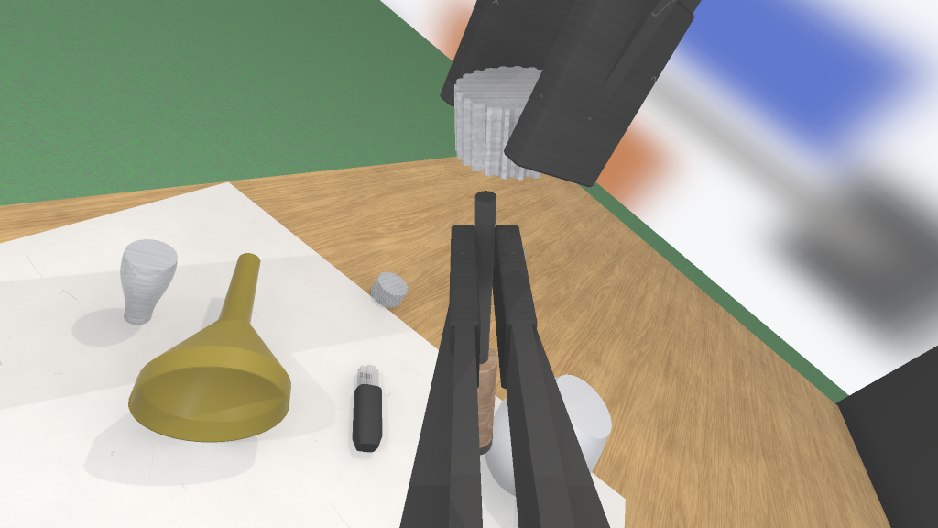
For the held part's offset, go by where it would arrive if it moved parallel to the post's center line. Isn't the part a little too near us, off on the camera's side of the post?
No

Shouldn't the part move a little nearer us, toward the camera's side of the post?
Yes

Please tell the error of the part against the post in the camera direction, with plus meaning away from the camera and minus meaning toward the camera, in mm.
+1.7 mm

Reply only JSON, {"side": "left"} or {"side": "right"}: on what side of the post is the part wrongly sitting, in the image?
{"side": "right"}

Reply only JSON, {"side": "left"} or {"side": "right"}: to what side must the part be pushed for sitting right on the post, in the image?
{"side": "left"}

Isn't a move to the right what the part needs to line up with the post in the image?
No
